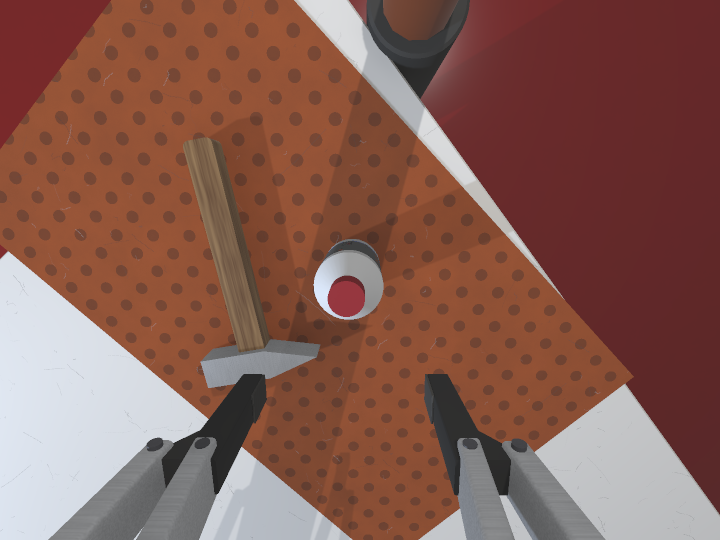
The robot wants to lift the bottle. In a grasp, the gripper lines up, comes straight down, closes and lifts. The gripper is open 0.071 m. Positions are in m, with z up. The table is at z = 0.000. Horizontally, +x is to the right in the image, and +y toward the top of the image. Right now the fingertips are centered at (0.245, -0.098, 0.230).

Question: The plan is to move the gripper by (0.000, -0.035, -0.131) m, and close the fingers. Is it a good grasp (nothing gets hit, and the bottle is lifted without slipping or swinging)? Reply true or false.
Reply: false
